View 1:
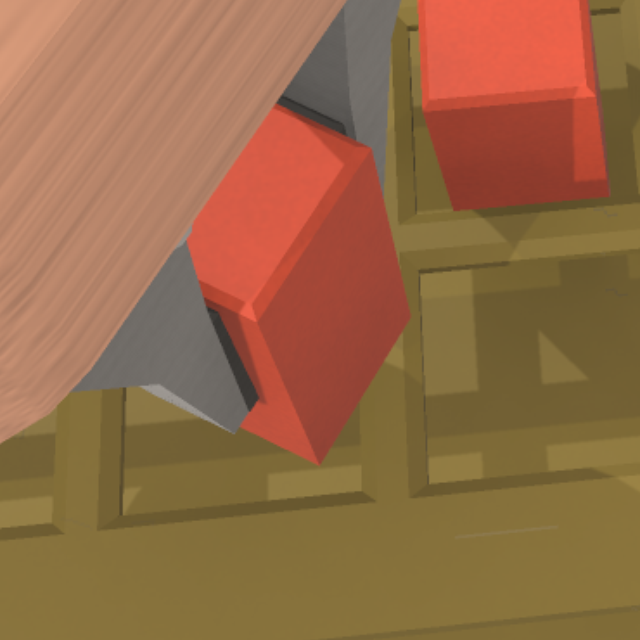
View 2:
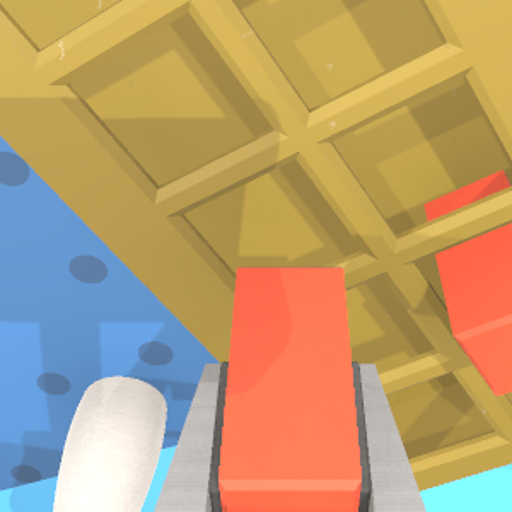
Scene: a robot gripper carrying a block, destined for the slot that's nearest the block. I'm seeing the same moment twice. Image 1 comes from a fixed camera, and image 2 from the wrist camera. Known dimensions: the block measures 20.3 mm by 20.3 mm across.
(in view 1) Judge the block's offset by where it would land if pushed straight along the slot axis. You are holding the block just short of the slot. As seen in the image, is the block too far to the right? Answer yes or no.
Yes
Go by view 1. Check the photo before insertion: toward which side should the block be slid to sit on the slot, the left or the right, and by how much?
The left, 8 mm
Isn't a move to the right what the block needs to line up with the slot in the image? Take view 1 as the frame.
No
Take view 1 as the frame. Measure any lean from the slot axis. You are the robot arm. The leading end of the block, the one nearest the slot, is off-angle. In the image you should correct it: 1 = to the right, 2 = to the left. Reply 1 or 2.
1
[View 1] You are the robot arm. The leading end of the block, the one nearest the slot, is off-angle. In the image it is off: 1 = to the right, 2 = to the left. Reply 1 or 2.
2
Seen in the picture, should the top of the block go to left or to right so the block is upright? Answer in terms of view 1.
left
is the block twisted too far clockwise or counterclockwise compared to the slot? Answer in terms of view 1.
clockwise
